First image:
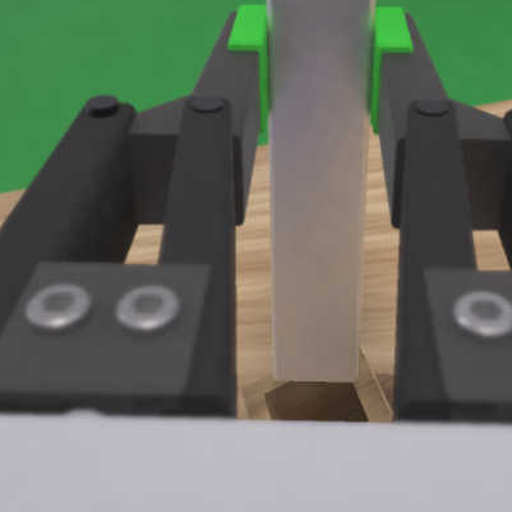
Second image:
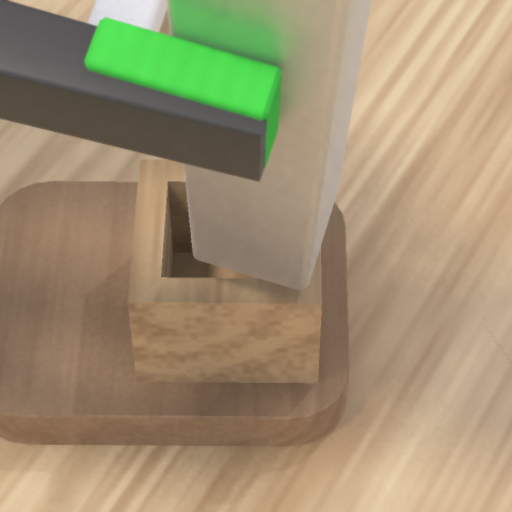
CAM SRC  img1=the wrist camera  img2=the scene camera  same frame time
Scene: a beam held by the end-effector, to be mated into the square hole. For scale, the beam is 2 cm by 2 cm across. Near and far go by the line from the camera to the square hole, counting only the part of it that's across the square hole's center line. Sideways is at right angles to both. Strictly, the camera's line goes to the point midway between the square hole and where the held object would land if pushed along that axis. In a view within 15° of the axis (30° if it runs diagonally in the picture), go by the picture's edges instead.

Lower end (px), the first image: (315, 351)
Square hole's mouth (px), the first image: (314, 407)
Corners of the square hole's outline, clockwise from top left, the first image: (263, 394), (341, 355), (369, 421), (284, 464)
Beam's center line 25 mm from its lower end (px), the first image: (316, 267)
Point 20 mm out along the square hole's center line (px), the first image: (283, 355)
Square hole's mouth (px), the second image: (227, 228)
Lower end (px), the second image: (266, 220)
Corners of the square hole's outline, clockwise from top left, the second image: (167, 181), (290, 182), (290, 278), (161, 277)
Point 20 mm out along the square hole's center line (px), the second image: (225, 149)
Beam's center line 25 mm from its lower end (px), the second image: (268, 168)
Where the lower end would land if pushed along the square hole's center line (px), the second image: (265, 257)
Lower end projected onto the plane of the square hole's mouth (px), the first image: (329, 375)
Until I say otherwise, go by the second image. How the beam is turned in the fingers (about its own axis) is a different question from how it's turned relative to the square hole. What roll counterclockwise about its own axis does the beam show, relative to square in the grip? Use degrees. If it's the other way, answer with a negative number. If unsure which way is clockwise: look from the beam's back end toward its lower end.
0
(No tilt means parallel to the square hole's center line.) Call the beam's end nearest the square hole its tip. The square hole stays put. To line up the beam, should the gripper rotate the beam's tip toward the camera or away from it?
Rotate the tip 22° toward the camera.
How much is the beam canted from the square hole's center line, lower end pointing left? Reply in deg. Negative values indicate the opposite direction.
0
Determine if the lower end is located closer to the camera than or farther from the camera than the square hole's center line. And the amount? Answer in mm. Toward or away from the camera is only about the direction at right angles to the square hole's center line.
6.4 mm closer
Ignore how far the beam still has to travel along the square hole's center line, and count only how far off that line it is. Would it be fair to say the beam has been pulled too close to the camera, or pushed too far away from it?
pulled
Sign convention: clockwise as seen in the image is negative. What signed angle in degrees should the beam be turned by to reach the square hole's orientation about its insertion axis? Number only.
16
